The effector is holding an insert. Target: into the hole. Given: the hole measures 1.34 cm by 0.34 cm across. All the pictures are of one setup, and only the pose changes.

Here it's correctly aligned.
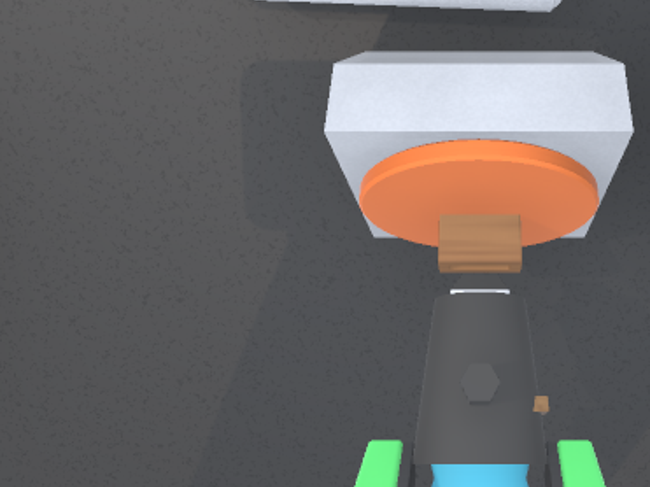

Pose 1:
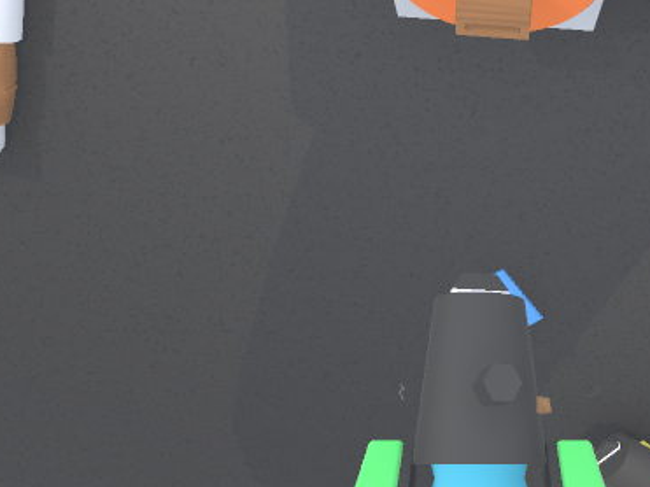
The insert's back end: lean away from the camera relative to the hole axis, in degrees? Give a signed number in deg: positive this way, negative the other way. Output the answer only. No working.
-10

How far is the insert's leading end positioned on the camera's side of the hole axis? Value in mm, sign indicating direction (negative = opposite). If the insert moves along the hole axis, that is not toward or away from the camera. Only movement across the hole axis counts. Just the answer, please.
-5
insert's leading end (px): [480, 274]
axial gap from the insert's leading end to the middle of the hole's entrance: 58 mm

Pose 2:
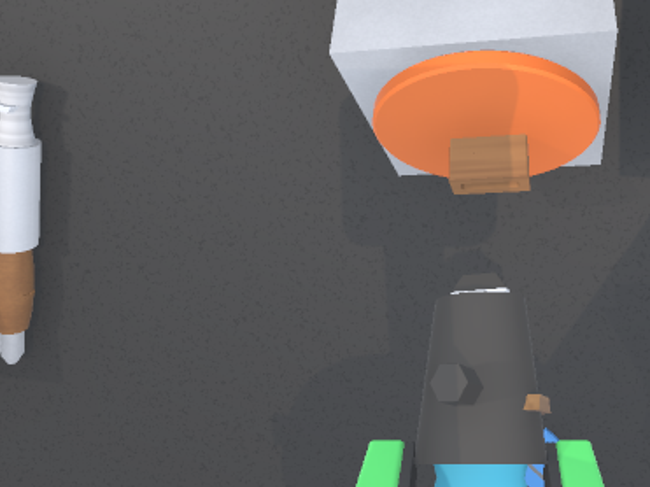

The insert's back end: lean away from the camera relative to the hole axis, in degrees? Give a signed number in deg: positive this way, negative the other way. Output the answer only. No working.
0

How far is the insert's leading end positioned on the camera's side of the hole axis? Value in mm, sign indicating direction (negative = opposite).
-3
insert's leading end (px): [480, 274]
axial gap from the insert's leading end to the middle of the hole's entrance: 20 mm

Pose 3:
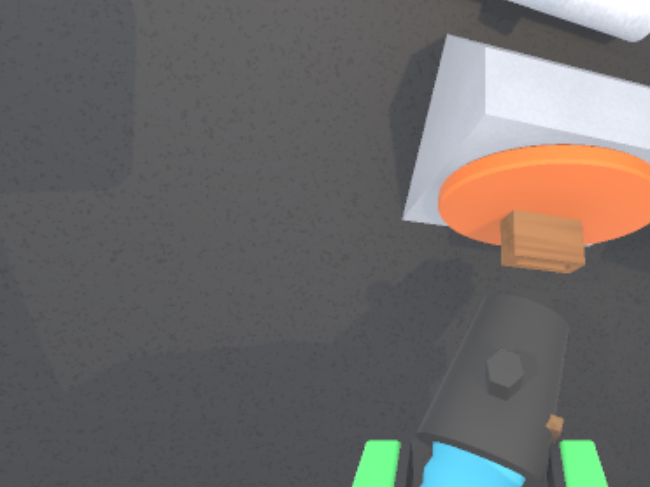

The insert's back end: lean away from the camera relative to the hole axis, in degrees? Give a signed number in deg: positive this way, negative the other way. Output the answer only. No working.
-12

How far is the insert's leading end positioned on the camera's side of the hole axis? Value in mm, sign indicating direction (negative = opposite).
0
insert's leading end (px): [532, 291]
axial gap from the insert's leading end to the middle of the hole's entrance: 6 mm

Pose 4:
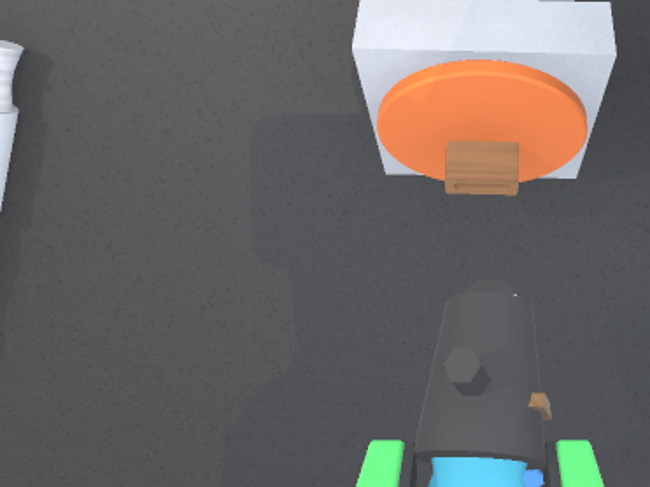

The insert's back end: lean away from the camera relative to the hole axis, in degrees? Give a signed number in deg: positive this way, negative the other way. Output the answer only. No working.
-6

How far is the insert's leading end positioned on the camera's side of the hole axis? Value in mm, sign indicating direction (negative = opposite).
0
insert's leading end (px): [491, 281]
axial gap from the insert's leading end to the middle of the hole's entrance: 24 mm

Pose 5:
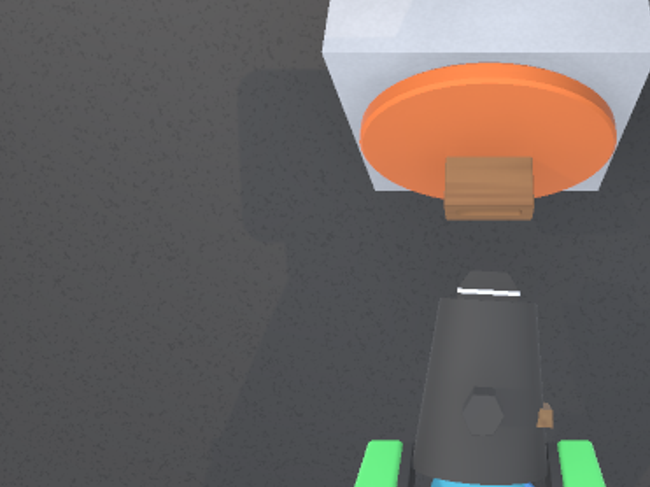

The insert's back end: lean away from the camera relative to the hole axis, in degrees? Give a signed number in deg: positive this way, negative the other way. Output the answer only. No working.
14

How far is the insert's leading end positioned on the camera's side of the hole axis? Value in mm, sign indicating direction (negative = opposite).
-5
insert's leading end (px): [489, 271]
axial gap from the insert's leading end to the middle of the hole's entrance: 11 mm

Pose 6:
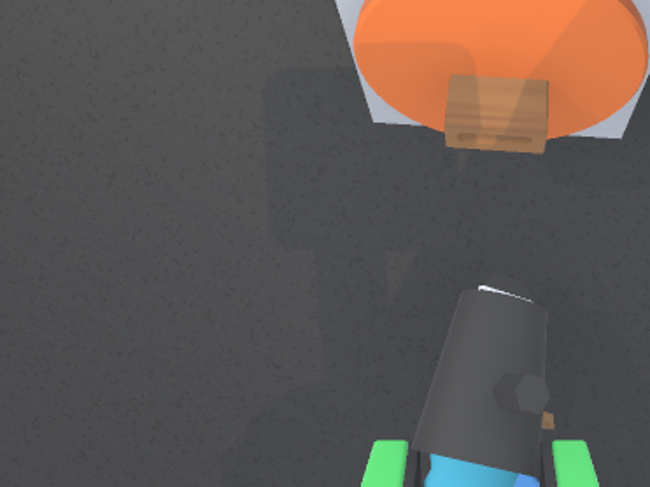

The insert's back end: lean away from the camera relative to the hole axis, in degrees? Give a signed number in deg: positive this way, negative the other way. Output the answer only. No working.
0

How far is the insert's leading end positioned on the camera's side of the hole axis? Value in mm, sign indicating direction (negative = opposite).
-33
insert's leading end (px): [509, 278]
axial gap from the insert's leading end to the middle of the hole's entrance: 15 mm

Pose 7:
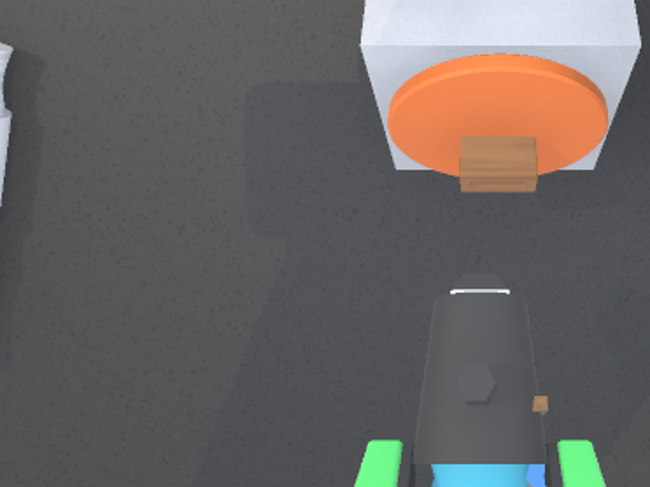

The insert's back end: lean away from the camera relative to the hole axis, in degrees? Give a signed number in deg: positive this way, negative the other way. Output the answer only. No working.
0

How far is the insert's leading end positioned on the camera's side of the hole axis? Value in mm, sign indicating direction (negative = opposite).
1
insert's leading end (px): [480, 274]
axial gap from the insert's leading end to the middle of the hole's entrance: 22 mm
